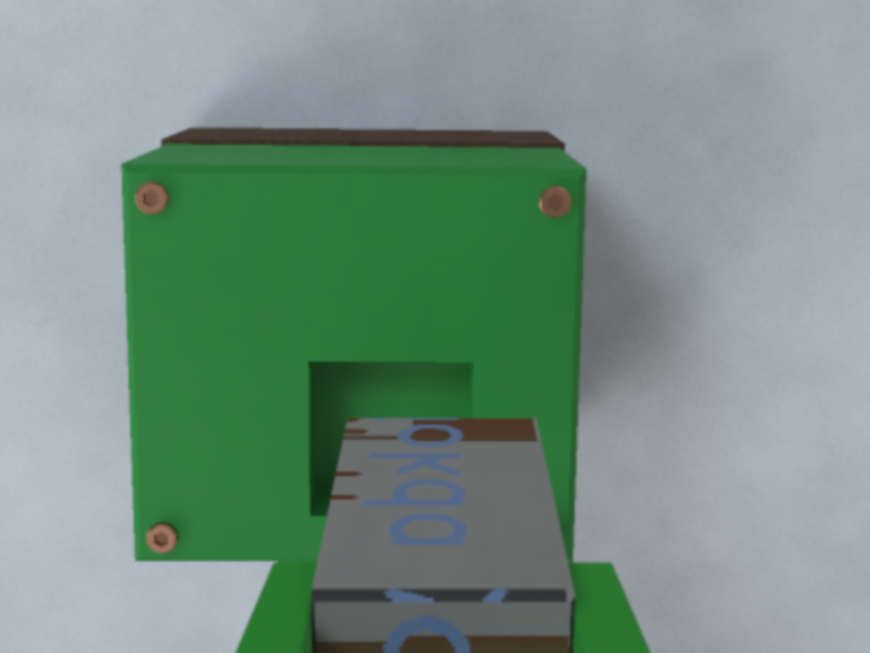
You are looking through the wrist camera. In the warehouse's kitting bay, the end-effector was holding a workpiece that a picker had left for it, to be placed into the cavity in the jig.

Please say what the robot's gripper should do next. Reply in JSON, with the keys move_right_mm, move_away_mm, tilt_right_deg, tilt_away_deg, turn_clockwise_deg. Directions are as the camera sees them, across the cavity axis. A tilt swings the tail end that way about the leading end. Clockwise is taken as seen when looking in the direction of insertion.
{"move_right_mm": -8.3, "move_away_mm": 0.2, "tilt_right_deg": 1, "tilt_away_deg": -3, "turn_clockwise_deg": 1}
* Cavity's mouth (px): (390, 440)
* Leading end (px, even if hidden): (441, 504)
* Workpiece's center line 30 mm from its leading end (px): (442, 605)
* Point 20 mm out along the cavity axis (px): (388, 481)
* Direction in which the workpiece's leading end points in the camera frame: [0.00, -0.23, 0.97]
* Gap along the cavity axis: 30 mm
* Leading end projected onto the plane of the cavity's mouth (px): (438, 438)
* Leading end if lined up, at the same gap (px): (386, 505)
